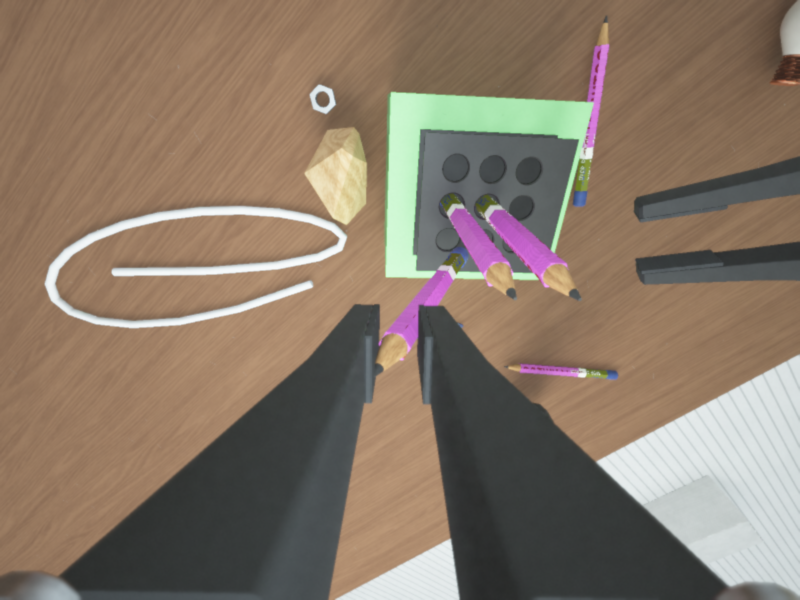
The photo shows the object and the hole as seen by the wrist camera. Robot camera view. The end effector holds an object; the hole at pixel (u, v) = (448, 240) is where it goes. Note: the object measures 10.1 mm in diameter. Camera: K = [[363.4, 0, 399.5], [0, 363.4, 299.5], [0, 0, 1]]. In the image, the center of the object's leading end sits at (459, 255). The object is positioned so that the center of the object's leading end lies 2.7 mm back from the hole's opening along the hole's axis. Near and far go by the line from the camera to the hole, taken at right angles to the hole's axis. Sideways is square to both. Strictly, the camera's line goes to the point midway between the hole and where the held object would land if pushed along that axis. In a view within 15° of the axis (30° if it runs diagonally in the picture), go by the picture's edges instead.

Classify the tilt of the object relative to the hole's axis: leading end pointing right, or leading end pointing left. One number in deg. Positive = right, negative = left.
15.3

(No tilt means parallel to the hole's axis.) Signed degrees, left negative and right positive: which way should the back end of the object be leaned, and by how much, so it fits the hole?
+15.3°

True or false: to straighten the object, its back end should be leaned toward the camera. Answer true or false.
false

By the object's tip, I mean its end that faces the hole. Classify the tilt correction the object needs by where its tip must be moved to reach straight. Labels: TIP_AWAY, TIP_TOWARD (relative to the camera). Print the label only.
TIP_TOWARD

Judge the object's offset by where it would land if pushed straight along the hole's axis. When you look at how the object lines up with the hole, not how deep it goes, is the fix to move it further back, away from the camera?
No

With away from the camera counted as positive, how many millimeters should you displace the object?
-10.5 mm

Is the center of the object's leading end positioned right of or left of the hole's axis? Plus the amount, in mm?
Right, 2.1 mm
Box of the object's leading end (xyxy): [453, 248, 466, 262]
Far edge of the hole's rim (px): (453, 249)
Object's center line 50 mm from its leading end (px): (440, 281)
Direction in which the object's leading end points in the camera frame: [0.32, -0.35, 0.88]
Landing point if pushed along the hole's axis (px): (459, 253)
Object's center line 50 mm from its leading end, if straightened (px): (481, 296)
